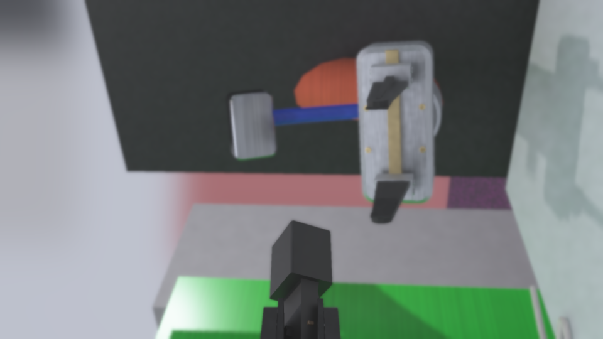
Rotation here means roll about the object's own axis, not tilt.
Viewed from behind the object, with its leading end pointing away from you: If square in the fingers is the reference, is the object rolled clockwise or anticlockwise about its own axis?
clockwise
